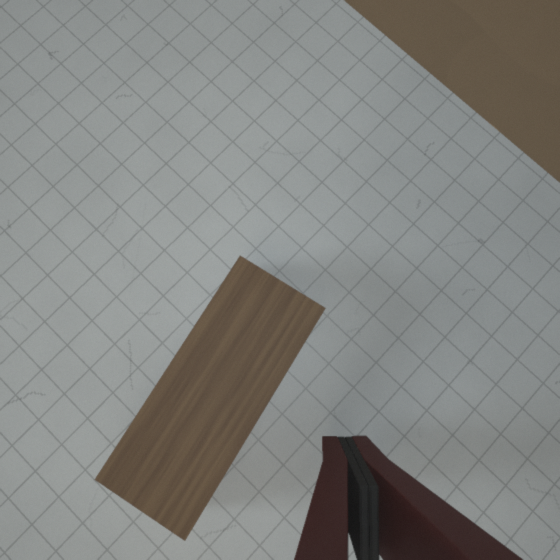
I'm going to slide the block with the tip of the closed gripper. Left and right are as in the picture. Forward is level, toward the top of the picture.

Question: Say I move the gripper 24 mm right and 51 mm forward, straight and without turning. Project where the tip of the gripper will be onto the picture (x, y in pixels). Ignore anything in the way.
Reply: (409, 312)

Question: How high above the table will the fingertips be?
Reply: 12 mm

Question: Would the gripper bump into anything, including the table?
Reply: No.

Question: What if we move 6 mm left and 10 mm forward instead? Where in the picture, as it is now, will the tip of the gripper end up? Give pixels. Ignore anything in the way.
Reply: (325, 437)

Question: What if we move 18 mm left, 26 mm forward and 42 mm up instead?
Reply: (297, 406)
